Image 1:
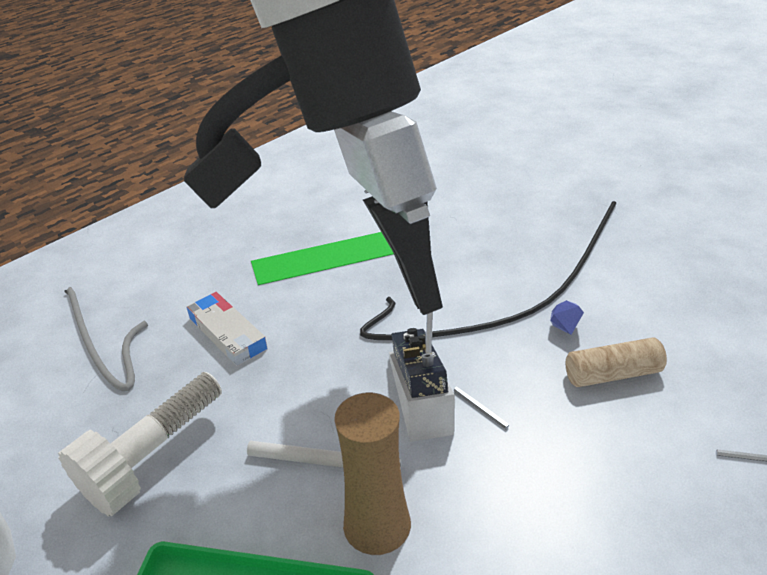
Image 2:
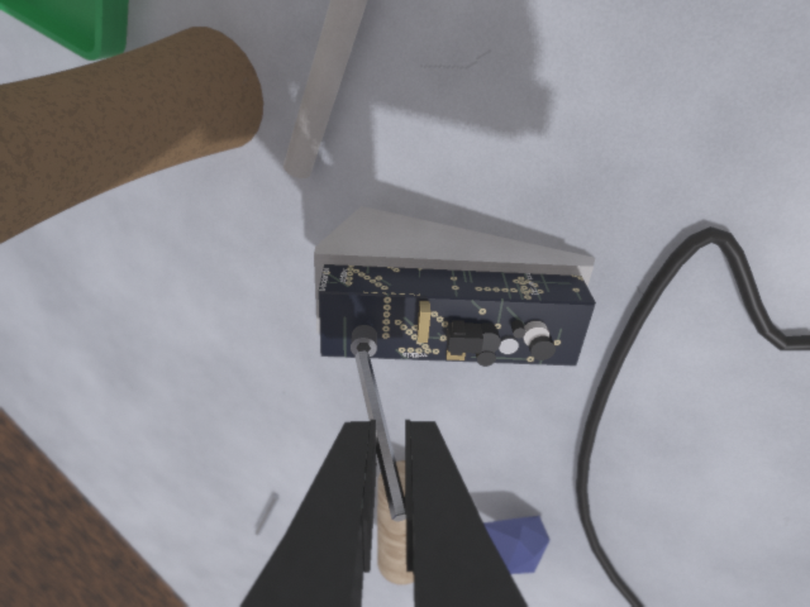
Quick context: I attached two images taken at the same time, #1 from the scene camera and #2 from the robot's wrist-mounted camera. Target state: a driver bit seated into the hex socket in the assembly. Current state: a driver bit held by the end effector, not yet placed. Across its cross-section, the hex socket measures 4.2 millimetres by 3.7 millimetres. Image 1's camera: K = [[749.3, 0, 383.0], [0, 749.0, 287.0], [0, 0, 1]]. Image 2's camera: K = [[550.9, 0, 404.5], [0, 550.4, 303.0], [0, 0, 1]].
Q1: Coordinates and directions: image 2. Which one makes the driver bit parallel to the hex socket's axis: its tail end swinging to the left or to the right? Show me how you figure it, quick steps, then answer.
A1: Tip at (361, 354)
30 mm back along its center line: (384, 451)
If it were straight, that would be at (354, 439)
The difference has a component of 31.2 px to the right
At about 4.33 px/mm, that's 31.2 / 4.33 = 7.2 mm
Its tail end leans asin(7.2 / 30) = 14° that way, so its tip points to the left
Answer: Left

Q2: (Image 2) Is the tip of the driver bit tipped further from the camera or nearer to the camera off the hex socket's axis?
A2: Nearer

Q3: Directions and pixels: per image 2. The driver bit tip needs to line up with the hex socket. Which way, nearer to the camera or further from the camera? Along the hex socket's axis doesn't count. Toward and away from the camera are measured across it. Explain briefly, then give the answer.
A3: Image 2: tip at (361, 354), hex socket at (363, 348)
Image 1: tip at (428, 352), hex socket at (427, 355)
Let g be the gap along the axis, d the offset away from image 2's camera, and s the offset to the right in image 2
s ≈ -0.3 mm
In image 2 it looks 1.8 mm out along the axis: 0.63 g + 0.78 d = 1.8
In image 1 it looks 1.8 mm out along the axis: 0.92 g + 0.04 d + 0.39 s = 1.8
Solving: g = 2.1 mm, d = 0.6 mm
Answer: Nearer

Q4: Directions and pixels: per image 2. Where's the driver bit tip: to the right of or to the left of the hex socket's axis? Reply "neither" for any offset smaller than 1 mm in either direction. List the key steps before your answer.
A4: Tip at (361, 354), hex socket at (363, 348)
Gap along the axis ≈ 2.1 mm
Pushed straight in, it lands at (362, 349)
Its miss has a component of 1.3 px to the left
Scale that way ≈ 3.65 px/mm
Offset = 1.3 / 3.65 = 0.4 mm
Answer: neither

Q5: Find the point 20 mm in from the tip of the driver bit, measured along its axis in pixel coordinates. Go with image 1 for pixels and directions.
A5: (429, 320)

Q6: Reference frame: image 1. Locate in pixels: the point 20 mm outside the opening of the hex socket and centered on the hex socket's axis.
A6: (424, 325)

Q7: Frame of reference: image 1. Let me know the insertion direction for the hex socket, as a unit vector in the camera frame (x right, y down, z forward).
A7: [0.11, 0.95, 0.30]

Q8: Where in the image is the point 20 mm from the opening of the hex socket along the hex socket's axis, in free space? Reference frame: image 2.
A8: (359, 399)

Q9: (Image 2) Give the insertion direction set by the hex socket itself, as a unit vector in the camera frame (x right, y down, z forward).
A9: [-0.01, -0.57, 0.82]

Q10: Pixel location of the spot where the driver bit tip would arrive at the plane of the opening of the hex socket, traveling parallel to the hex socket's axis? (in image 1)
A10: (428, 355)

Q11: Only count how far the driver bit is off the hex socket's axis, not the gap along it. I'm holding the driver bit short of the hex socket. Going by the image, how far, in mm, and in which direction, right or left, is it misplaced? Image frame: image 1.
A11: 0.7 mm, right

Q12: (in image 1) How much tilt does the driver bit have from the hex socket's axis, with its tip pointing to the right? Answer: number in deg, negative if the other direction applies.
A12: -8

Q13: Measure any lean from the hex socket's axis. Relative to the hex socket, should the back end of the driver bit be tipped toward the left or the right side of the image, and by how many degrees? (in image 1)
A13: Toward the left side, 8 degrees
